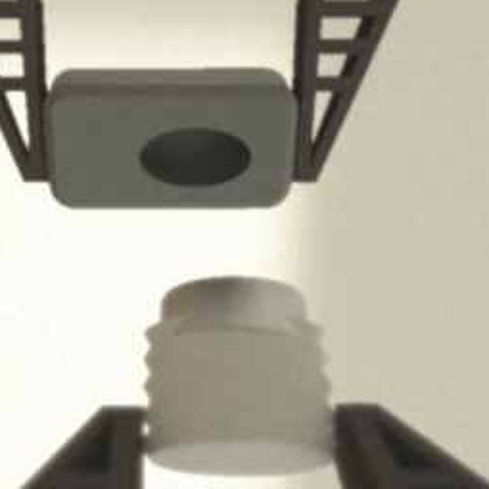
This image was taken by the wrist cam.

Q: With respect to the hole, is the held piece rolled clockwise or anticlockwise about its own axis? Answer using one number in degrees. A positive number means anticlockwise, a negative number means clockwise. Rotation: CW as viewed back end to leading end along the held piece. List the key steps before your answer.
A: Across its leading end, its midline runs from (164, 298) to (300, 299)
Matched to the hole, that would run from (164, 298) to (300, 299)
So it's rolled about 0°
Answer: 0
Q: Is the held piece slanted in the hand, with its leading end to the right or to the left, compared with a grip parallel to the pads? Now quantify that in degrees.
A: 1 degree right
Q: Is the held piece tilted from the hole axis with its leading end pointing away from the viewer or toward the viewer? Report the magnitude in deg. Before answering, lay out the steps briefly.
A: Leading end at (232, 298)
20 mm back along its center line: (238, 412)
If it were straight, that would be at (244, 370)
The difference has a component of 47.0 px away from the viewer
At about 6.69 px/mm, that's 47.0 / 6.69 = 7.0 mm
Its back end leans asin(7.0 / 20) = 20° that way, so its leading end points toward the viewer
Answer: 20 degrees toward
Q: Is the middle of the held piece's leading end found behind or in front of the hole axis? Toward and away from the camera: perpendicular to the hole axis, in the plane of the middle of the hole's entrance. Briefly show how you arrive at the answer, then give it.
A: Leading end at (232, 298), hole at (195, 158)
Gap along the axis ≈ 68.4 mm
Pushed straight in, it lands at (207, 150)
Its miss has a component of 5.3 px toward the viewer
Scale that way ≈ 4.88 px/mm
Offset = 5.3 / 4.88 = 1.1 mm
Answer: In front
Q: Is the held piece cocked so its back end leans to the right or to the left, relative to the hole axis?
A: Left
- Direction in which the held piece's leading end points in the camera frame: [0.00, -0.83, 0.56]
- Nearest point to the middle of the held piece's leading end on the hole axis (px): (215, 308)
